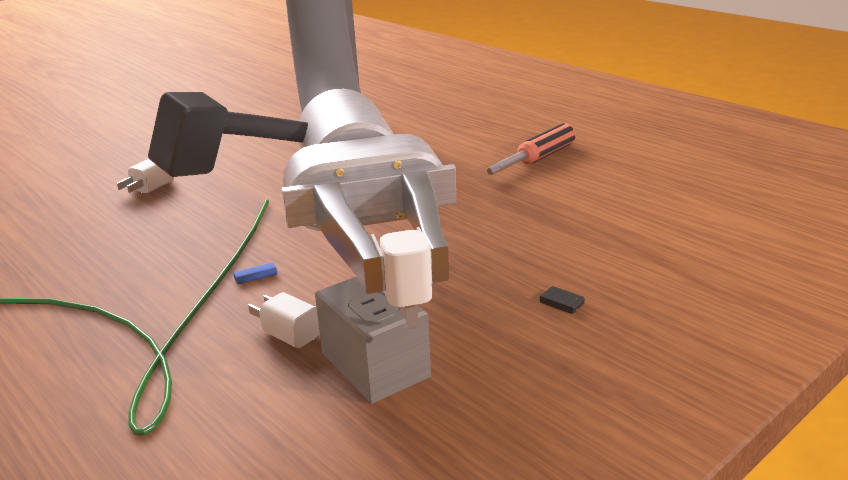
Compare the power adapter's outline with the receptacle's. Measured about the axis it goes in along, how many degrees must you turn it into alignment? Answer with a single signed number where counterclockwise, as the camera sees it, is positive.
+20 degrees
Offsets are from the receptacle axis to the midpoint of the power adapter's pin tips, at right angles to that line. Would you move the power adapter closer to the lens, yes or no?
No
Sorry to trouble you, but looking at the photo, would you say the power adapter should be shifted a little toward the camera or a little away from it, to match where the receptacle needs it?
away
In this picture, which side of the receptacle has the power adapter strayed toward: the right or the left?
It has strayed toward the right.
